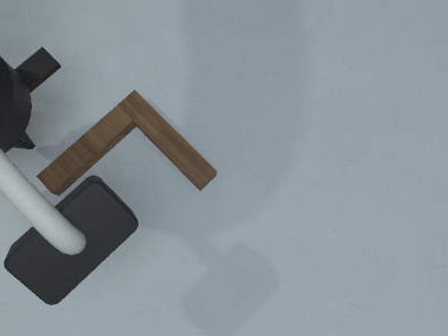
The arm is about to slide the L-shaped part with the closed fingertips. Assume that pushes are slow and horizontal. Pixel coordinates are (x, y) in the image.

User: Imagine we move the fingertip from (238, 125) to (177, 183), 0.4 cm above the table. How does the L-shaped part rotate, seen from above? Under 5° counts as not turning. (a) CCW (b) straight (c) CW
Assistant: c
